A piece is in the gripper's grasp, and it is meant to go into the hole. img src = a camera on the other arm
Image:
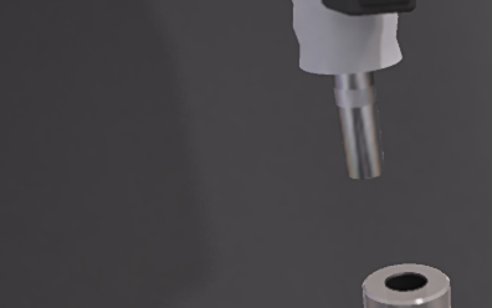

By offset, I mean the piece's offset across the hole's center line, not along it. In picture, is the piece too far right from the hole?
No

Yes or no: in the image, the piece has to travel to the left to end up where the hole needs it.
No

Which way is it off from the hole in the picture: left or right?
Left

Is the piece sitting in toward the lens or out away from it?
out

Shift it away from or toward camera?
Toward

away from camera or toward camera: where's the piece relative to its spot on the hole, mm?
away from camera, 1 mm

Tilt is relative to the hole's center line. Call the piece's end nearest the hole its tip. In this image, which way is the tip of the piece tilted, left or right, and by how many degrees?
Right, 3 degrees
